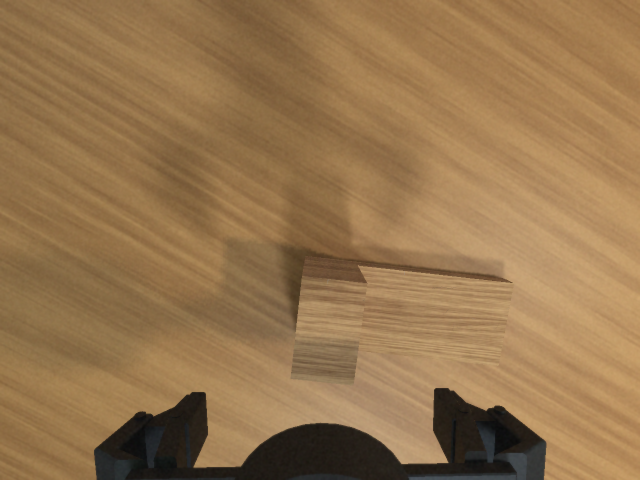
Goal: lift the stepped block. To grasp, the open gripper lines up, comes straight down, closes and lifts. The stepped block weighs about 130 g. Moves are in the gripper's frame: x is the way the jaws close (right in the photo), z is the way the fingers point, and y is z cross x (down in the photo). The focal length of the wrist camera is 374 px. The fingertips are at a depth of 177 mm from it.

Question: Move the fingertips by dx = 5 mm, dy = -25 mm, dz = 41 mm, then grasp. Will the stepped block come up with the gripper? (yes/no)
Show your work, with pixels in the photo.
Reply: Open fingertips: [234, 329] and [420, 326]
Their height above the table: 51 mm
Way in: clear.
The fingers overlap it by 10 mm from their tips.
Width at the pads: 37 mm
Once gripped, the pads press on it about 5° from head-on.
Weight: about 130 g
Center of mass: [369, 313], 28 mm horizontally from the middle of where it's gripped
The pads can hold that.
Answer: yes

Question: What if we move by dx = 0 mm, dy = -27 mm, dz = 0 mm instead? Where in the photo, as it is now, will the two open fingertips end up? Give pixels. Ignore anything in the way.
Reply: [204, 360] and [434, 356]

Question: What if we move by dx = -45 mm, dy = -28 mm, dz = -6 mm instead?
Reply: [99, 364] and [339, 360]
